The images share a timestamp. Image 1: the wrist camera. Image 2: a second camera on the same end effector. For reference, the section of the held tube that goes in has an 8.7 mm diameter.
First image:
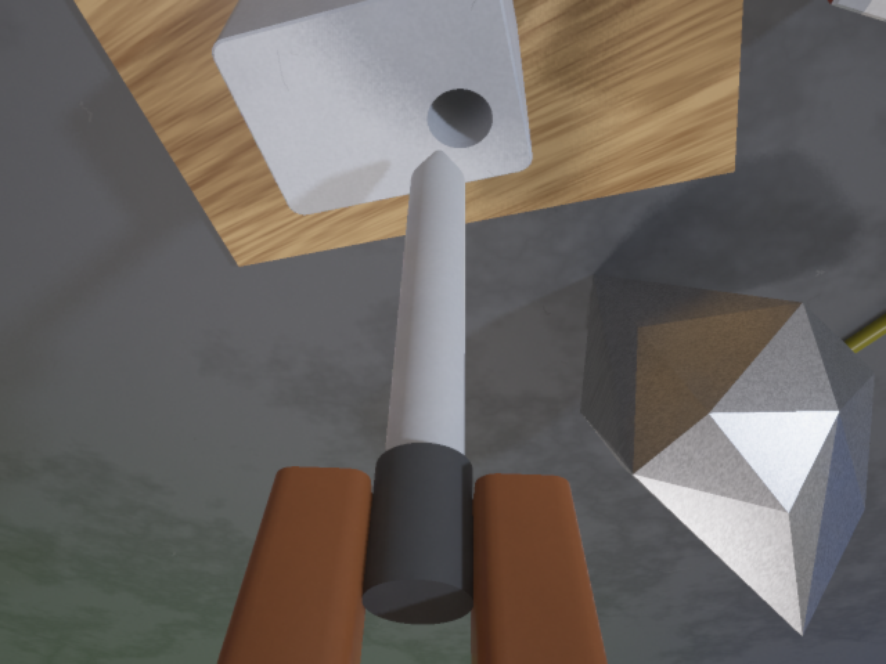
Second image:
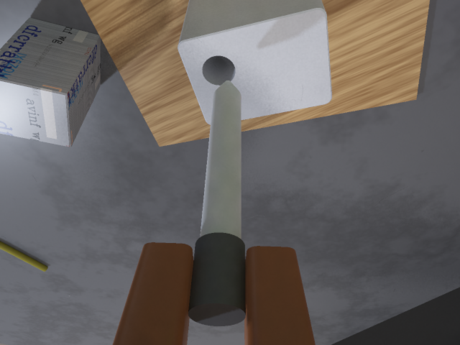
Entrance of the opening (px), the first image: [459, 119]
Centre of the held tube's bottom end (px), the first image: [439, 155]
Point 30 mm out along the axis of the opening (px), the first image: [458, 226]
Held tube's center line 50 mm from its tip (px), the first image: [427, 389]
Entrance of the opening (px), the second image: [218, 71]
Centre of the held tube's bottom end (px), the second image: [227, 83]
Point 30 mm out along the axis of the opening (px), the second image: [214, 126]
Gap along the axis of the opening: 9.5 mm
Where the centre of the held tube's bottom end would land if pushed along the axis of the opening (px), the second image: [228, 67]
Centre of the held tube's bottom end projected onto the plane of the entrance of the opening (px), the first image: [440, 125]

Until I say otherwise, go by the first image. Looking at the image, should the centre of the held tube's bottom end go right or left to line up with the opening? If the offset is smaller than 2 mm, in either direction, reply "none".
Right

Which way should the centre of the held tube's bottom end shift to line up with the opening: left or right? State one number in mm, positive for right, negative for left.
3.4

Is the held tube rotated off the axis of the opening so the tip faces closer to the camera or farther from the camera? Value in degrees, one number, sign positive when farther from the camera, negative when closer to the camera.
0

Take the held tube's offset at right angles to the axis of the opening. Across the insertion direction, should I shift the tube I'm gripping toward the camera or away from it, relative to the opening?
I should shift it toward the camera.

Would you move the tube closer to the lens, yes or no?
Yes

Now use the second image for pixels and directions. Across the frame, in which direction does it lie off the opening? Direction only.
right

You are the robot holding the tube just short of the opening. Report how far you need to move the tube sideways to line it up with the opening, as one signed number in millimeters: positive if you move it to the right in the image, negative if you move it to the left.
-3.3 mm
